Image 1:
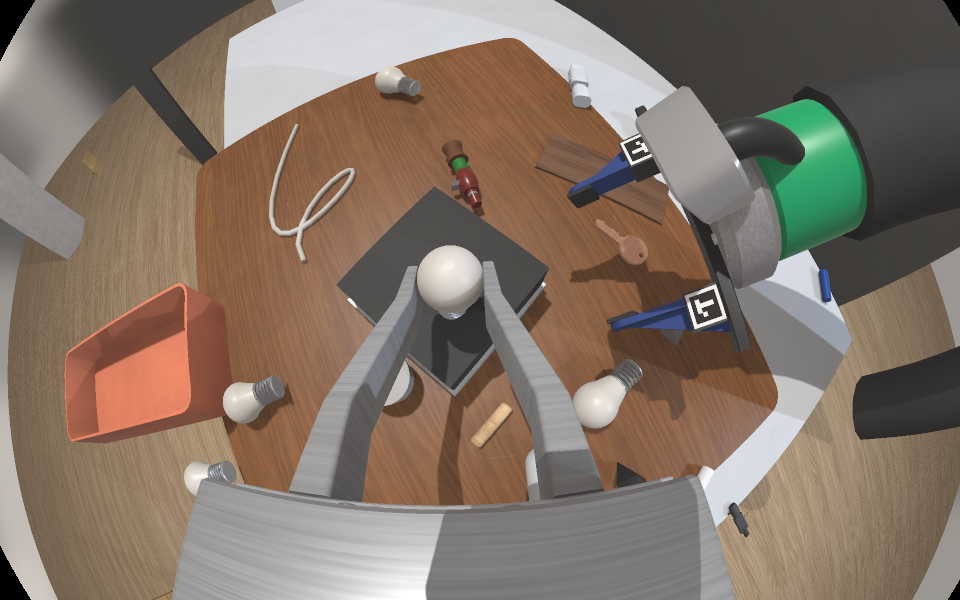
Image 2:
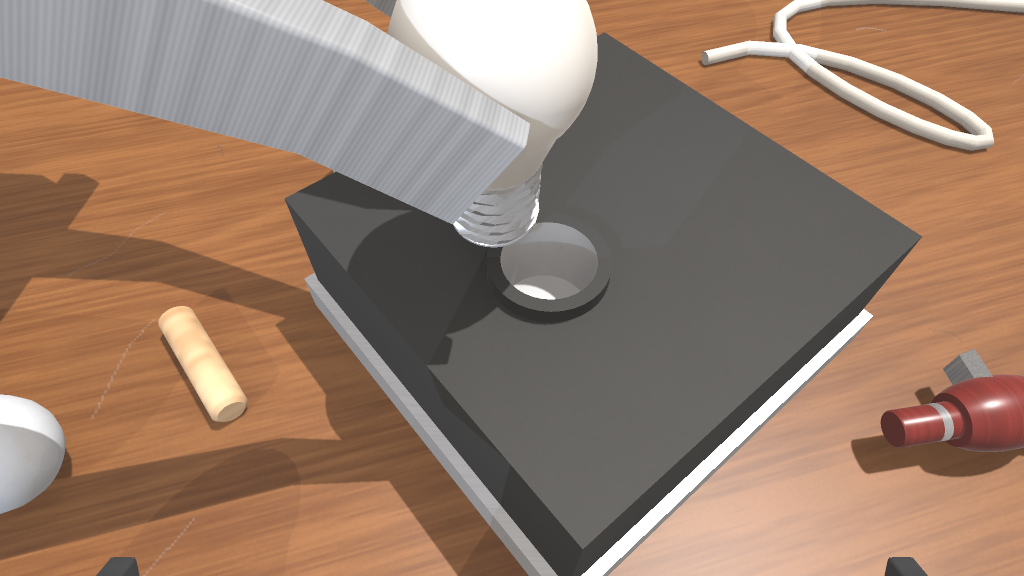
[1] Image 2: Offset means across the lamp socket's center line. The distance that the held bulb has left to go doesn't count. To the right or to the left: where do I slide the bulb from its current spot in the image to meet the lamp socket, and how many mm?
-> To the right, 10 mm

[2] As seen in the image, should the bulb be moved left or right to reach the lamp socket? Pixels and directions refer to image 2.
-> Right

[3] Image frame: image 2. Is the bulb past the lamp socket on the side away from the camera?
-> Yes

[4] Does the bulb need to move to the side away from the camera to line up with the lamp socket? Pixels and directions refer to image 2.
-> No

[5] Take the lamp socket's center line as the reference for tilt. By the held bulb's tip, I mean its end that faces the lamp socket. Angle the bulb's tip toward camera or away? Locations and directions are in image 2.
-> toward

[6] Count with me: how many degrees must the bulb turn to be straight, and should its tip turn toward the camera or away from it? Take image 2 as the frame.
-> 4 degrees, toward the camera.
